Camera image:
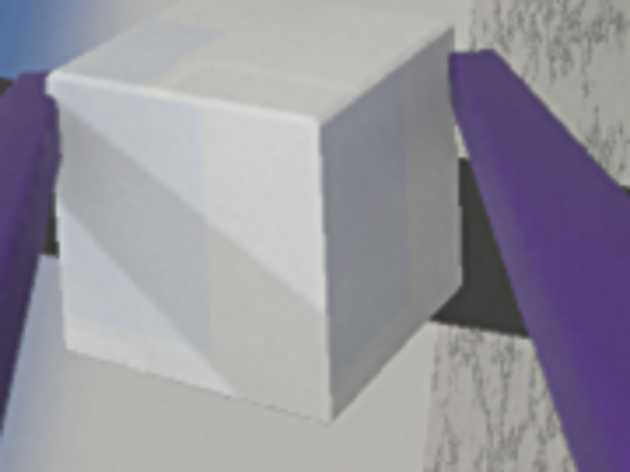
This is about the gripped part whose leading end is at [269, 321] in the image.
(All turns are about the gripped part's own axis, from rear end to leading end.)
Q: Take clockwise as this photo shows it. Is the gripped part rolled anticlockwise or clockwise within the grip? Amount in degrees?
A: clockwise, 31°
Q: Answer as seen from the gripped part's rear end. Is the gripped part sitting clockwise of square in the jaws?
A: yes
